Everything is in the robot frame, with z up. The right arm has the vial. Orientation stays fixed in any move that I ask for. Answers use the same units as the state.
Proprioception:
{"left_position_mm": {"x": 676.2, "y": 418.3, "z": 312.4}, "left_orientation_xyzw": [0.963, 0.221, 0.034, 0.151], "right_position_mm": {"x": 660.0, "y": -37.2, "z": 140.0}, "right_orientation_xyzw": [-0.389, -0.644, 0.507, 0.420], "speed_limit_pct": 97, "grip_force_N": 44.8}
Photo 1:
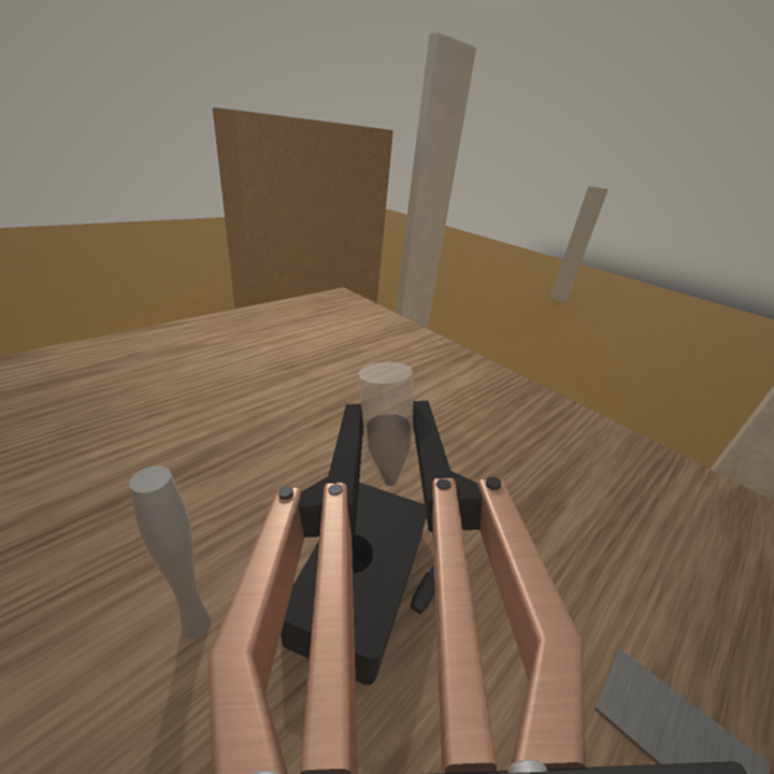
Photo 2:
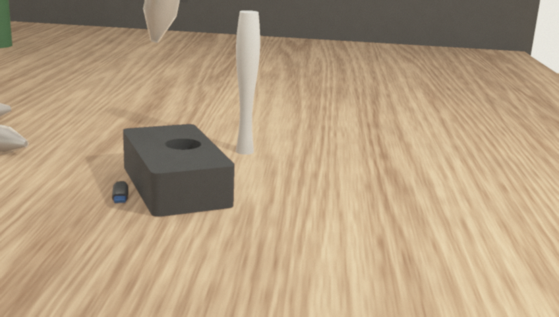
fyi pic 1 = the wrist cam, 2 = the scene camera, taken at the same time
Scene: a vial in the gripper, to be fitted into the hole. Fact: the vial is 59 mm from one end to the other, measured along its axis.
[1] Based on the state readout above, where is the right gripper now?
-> {"x": 660.0, "y": -37.2, "z": 140.0}

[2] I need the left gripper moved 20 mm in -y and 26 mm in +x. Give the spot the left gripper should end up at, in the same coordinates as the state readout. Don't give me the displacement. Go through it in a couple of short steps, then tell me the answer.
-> Now at {"x": 676.2, "y": 418.3, "z": 312.4}
Move by {"x": 26.0, "y": -20.0, "z": 0.0}
x: 676.2 + 26.0 = 702.2
y: 418.3 - 20.0 = 398.3
z: 312.4 + 0.0 = 312.4
So: {"x": 702.2, "y": 398.3, "z": 312.4}

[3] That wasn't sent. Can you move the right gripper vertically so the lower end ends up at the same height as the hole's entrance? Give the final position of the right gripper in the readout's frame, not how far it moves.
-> {"x": 660.0, "y": -37.2, "z": 65.6}
